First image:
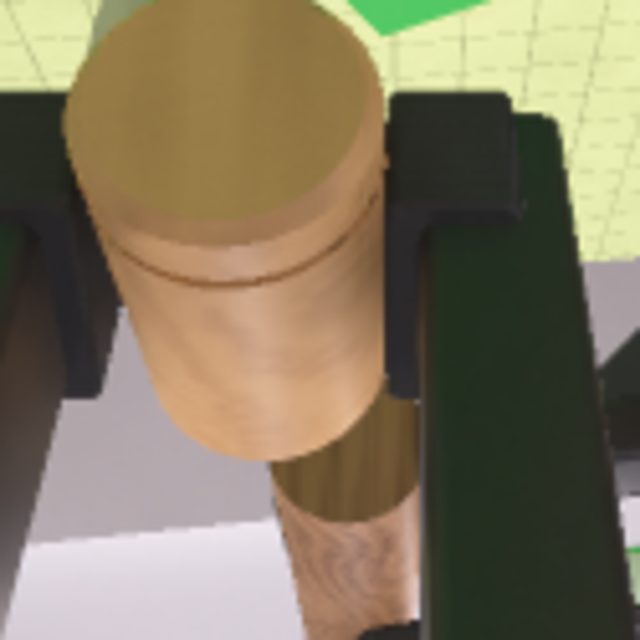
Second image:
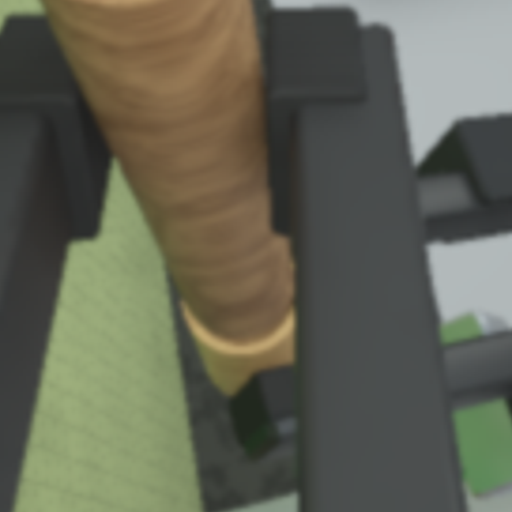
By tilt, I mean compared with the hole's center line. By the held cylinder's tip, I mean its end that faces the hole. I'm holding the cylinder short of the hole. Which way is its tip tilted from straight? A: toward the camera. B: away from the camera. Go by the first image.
A
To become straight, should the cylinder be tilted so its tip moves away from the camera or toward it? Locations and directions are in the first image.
It should be tilted so its tip moves away from the camera.
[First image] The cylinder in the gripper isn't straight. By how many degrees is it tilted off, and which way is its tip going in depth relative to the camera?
2°, tip toward the camera
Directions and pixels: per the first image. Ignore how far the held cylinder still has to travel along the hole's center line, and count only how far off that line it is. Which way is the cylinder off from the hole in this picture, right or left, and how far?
Right, 6.6 mm
